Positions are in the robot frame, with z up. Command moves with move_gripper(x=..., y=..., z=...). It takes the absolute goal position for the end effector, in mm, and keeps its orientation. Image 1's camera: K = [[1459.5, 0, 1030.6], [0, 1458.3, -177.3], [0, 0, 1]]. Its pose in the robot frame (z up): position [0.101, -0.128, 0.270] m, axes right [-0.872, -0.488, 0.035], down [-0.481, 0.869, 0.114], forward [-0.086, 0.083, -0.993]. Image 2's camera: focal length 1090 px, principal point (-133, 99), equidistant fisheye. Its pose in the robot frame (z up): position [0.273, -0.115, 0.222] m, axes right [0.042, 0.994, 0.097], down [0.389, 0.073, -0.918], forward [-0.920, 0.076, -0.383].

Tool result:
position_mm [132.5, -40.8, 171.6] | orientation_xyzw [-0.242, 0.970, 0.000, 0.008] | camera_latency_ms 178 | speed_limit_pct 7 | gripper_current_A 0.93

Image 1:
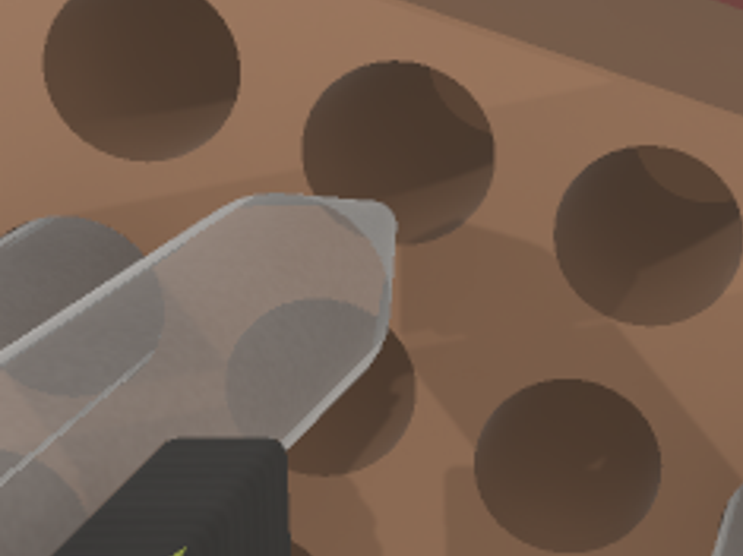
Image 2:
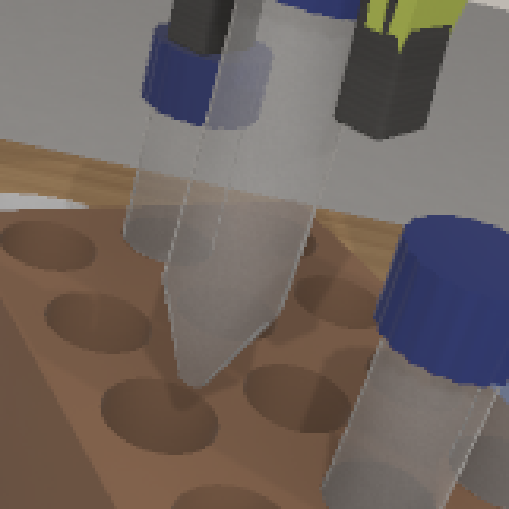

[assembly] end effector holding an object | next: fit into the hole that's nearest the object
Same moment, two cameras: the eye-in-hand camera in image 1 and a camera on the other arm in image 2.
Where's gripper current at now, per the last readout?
0.93 A
